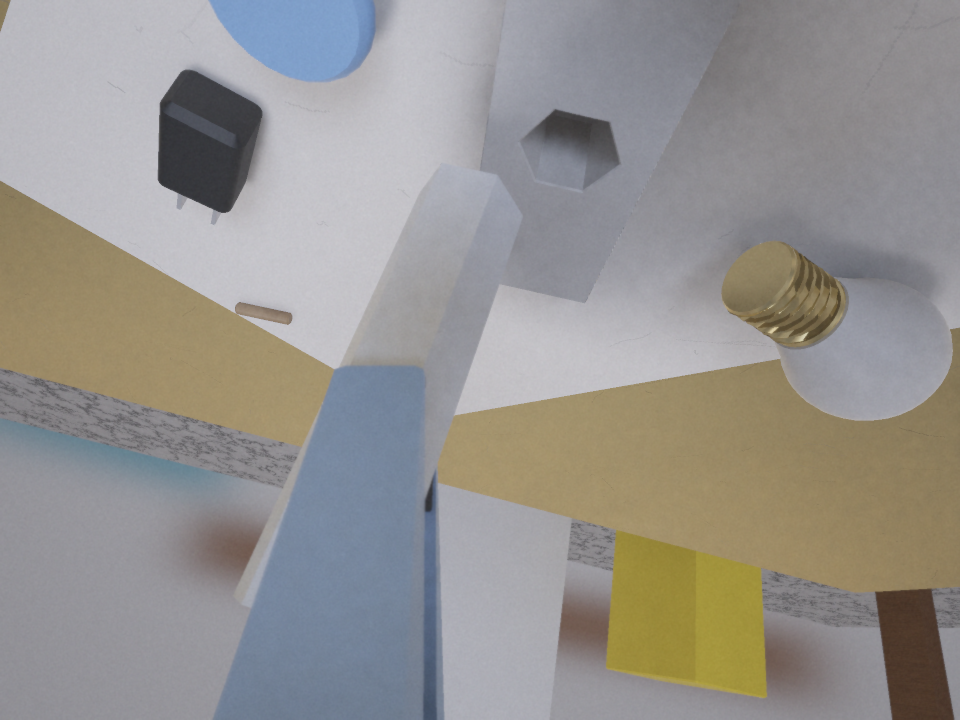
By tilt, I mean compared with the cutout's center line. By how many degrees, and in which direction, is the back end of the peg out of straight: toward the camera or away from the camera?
2°, away from the camera
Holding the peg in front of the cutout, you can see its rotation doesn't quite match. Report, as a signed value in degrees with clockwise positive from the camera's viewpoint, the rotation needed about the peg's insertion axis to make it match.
+7 degrees
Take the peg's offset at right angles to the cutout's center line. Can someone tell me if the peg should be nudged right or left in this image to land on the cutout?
It should be nudged right.
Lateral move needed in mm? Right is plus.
20.6 mm
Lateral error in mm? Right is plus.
-20.6 mm
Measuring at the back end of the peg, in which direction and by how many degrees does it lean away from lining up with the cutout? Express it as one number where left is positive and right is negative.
+6°
